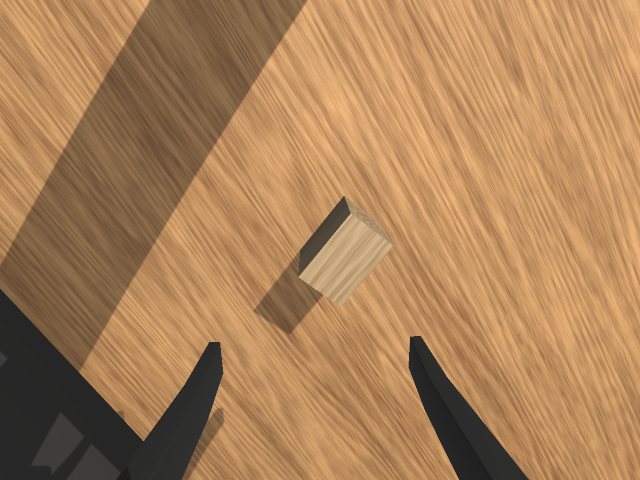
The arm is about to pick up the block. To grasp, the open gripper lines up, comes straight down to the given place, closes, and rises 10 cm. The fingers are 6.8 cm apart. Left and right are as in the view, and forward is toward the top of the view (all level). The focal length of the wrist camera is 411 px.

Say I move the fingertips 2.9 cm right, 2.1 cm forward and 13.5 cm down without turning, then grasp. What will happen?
It slips out as the fingers close.
